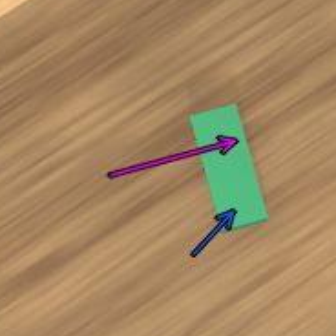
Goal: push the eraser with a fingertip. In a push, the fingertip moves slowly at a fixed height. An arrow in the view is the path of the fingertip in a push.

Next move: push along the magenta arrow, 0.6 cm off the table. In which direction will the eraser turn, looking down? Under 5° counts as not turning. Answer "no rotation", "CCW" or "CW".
CW
